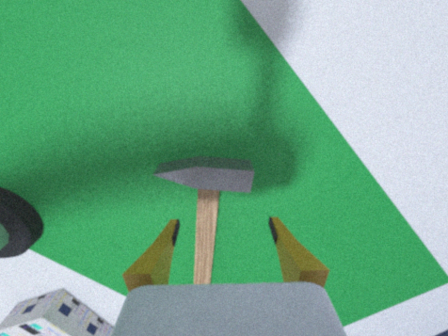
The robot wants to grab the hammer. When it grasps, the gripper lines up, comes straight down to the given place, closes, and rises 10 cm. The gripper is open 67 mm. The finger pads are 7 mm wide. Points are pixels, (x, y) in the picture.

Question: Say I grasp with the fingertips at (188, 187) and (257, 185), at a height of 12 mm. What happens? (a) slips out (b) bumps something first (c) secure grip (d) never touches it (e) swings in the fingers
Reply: c
